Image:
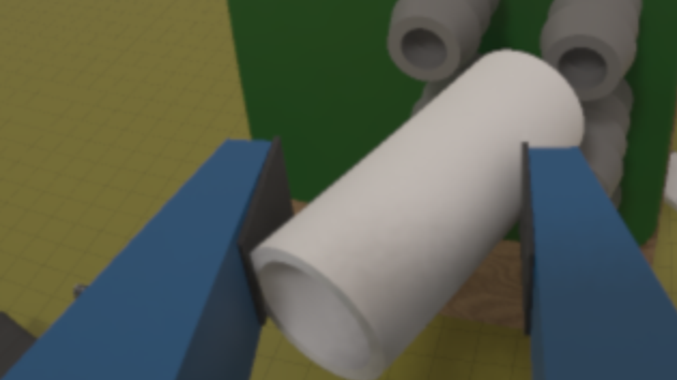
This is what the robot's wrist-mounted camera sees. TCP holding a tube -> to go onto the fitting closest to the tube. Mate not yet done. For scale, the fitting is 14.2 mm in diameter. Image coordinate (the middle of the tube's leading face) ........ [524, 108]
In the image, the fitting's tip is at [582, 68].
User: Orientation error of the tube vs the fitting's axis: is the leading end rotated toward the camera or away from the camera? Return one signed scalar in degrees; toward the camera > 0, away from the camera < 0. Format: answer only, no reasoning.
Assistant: 4

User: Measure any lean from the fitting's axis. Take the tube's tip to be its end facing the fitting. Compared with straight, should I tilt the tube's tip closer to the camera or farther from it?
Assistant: Farther from the camera.

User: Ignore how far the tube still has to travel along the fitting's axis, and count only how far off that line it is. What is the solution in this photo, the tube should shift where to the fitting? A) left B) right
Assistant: B

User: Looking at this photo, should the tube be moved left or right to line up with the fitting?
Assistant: It should be moved right.

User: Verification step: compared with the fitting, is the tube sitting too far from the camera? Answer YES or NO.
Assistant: YES

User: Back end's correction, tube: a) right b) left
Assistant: a

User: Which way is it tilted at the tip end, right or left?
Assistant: right

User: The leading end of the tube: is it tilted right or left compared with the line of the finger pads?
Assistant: Right
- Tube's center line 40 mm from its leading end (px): [336, 294]
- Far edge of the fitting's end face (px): [573, 98]

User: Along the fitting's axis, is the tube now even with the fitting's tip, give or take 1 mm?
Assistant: No
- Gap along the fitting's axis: 7 mm
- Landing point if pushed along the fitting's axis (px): [534, 80]
